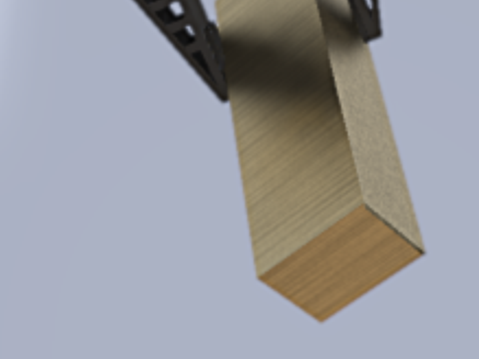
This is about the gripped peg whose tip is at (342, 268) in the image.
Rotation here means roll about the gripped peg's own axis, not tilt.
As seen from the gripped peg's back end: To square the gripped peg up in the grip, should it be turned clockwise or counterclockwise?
counterclockwise
